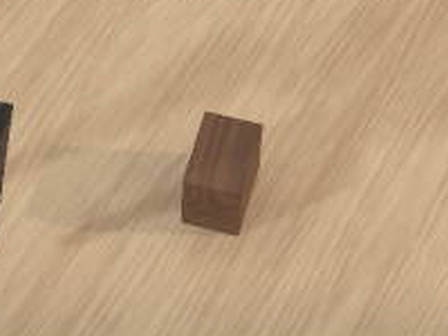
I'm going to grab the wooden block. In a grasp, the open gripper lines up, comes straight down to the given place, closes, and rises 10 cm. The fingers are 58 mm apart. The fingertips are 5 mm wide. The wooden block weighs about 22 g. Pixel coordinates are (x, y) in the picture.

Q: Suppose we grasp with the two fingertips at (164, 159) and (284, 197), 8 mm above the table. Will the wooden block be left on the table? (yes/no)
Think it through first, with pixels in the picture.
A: Way in: clear.
The fingers overlap it by 28 mm from their tips.
Width at the pads: 26 mm
Once gripped, the pads press on it about 5° from head-on.
Weight: about 22 g
Center of mass: (222, 174), 4 mm horizontally from the middle of where it's gripped
The pads can hold that.
Answer: no
